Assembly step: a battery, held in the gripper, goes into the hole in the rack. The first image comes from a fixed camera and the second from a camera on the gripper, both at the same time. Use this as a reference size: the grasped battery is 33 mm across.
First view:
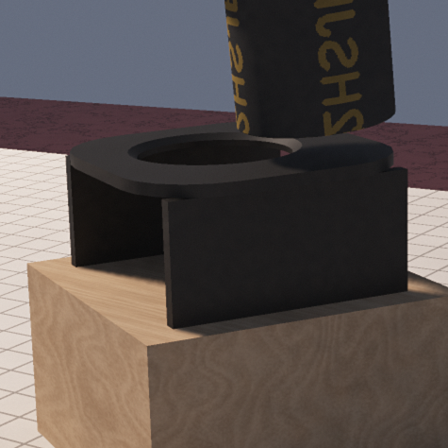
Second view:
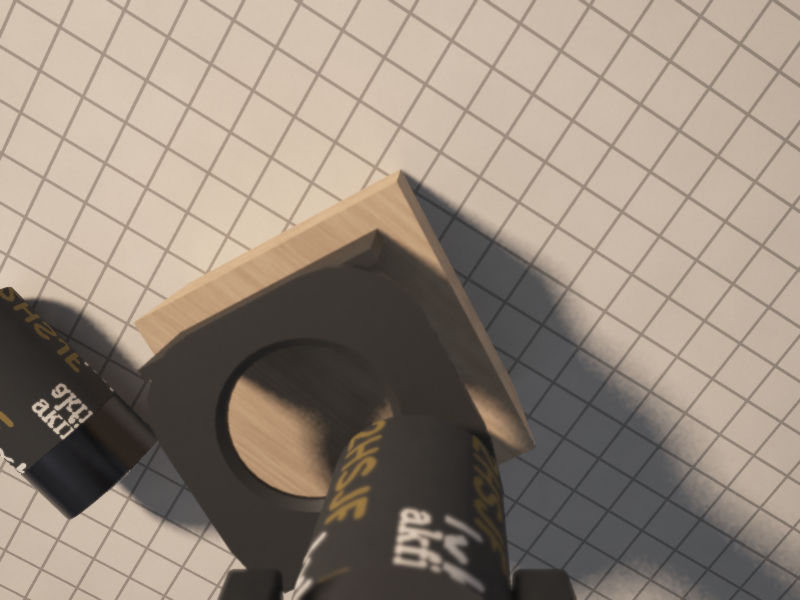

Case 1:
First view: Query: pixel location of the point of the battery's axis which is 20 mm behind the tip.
(307, 25)
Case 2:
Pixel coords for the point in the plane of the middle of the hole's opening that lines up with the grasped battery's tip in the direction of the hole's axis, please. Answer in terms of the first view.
(316, 153)
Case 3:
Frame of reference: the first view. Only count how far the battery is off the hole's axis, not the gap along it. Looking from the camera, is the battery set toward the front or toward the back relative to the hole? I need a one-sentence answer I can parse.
It is set toward the front.
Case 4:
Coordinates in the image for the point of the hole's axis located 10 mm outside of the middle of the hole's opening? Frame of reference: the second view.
(300, 450)
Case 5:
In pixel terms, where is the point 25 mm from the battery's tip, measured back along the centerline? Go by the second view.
(406, 577)
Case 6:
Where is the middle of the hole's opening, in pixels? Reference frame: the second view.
(308, 427)
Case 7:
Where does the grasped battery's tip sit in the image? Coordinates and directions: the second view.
(417, 490)
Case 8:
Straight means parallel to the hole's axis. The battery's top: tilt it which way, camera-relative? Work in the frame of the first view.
Away from the camera.
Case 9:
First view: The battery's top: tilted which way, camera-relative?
Toward the camera.
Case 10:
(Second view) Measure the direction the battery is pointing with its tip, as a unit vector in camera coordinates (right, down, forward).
[0.09, -0.30, 0.95]
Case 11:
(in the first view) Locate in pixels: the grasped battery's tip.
(315, 119)
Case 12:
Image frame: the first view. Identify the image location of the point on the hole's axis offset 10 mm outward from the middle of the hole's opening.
(212, 102)
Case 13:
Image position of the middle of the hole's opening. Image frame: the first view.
(214, 147)
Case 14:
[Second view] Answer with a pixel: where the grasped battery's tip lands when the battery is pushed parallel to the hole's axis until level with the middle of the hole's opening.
(417, 472)
